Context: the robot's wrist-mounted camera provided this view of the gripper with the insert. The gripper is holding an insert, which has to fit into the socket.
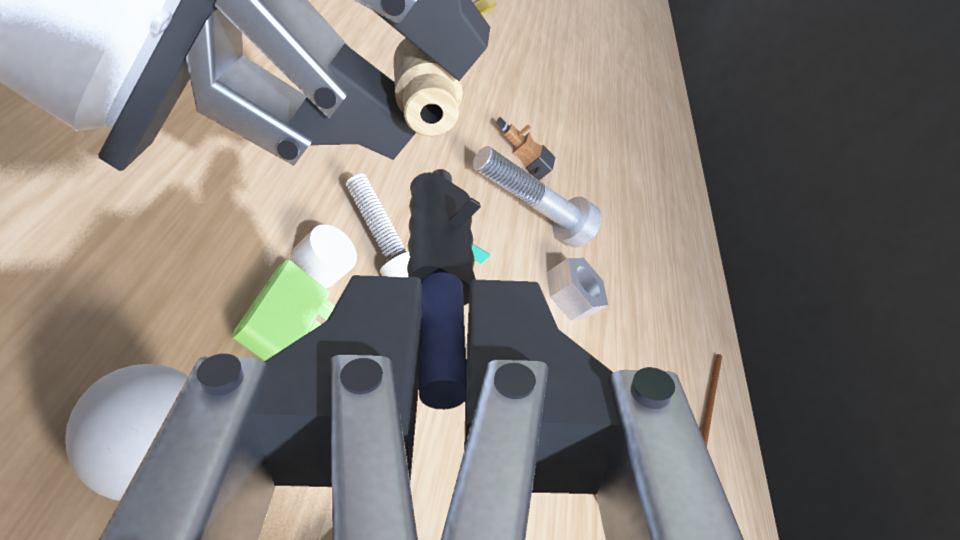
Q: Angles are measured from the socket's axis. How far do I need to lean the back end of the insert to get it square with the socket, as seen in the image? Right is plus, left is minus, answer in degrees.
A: 4.1°

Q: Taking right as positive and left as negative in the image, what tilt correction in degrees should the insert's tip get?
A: -4.1°

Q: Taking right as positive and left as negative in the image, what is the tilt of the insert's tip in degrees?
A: 4.1°
